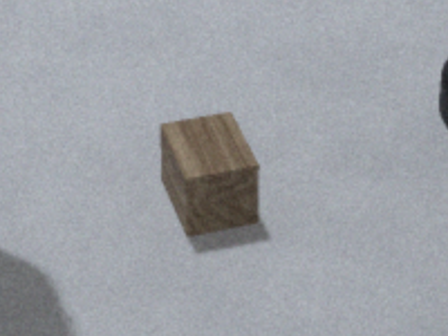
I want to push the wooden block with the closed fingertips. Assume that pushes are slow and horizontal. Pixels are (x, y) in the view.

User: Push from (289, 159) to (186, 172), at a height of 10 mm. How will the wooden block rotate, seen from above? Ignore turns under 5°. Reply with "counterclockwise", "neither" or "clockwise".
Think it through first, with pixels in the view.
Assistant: In the view, it goes mostly left.
The center of mass is at (209, 173). Projected to the push's height, it's at (209, 184).
The push's line passes above the center of mass.
Pushing left, above the center of mass, turns it counterclockwise.
Answer: counterclockwise
